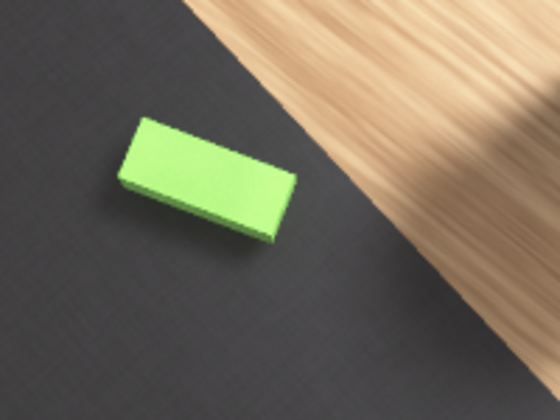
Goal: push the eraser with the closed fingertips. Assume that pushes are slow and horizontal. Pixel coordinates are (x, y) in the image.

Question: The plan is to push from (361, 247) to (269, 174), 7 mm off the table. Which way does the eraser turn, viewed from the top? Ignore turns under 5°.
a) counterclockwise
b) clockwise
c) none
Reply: a
